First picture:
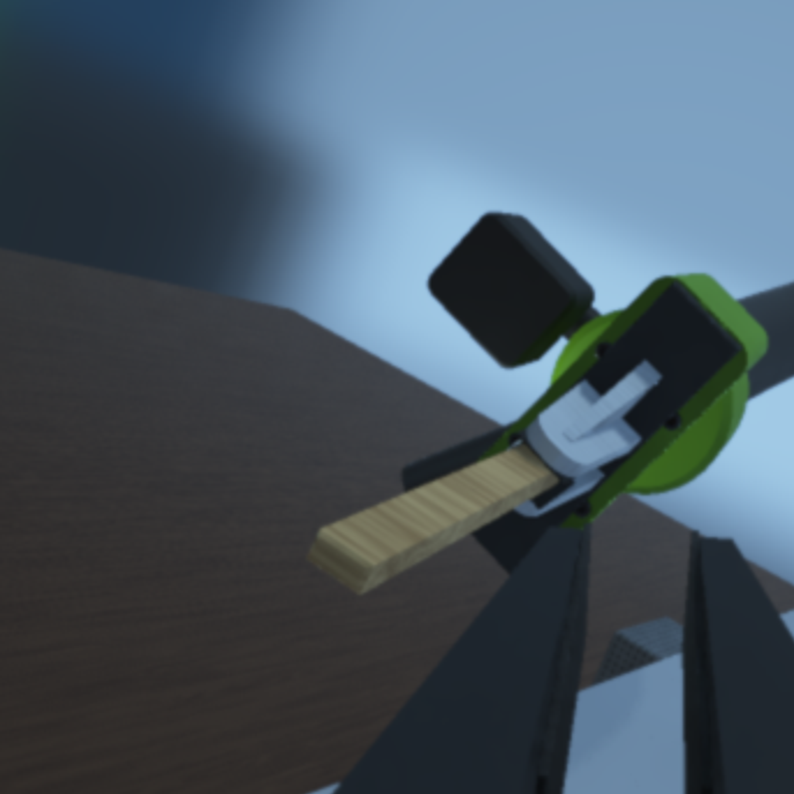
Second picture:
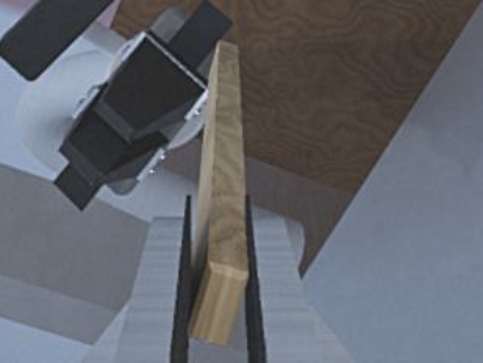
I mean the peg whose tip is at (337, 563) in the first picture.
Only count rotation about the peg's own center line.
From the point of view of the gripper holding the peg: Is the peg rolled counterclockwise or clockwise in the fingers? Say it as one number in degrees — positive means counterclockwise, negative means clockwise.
-16
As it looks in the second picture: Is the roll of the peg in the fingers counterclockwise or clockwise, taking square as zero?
Clockwise
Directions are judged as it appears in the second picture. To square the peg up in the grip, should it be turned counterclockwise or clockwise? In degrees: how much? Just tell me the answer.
Counterclockwise, 16°
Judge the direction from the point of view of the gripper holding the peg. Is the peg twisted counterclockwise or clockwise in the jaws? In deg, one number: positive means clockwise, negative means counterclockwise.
16
